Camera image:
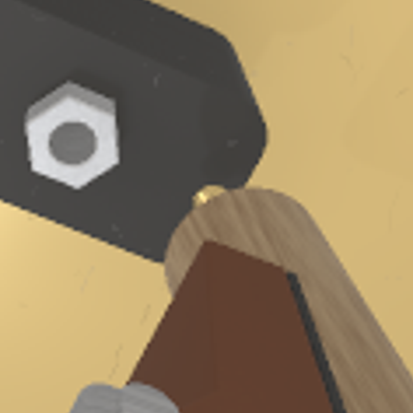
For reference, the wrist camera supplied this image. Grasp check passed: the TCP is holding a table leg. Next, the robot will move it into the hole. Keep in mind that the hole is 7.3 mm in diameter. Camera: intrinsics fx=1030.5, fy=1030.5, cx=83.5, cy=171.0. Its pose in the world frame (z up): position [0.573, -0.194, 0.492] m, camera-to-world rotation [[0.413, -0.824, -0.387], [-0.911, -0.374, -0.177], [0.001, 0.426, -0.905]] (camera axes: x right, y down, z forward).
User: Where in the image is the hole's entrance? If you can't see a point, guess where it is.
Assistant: x=72, y=144
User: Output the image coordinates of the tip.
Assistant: x=211, y=201
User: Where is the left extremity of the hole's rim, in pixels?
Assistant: x=49, y=147
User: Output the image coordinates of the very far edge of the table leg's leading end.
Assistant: x=212, y=217
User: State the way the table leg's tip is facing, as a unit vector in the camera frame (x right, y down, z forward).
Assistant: [-0.11, -0.38, 0.92]
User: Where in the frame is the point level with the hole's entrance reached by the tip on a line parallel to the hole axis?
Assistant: x=210, y=199
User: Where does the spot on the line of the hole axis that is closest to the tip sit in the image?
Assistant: x=72, y=146
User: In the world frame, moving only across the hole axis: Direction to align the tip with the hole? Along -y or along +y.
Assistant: +y
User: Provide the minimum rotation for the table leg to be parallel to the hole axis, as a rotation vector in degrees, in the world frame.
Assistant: [-4, -5, 0]
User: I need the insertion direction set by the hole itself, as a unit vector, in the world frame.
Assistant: [0.00, 0.00, -1.00]
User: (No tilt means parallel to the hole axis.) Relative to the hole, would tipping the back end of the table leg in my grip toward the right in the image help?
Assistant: No
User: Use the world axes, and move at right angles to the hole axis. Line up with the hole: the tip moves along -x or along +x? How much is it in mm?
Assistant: -x, 0.3 mm
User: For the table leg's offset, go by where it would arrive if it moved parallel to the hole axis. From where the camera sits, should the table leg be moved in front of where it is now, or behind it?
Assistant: in front
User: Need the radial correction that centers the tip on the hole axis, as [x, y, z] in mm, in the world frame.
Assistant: [-0.3, 24.0, 0.0]
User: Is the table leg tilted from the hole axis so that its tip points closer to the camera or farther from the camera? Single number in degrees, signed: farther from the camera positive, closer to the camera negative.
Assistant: +2
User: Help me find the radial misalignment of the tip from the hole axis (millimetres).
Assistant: 24.0 mm
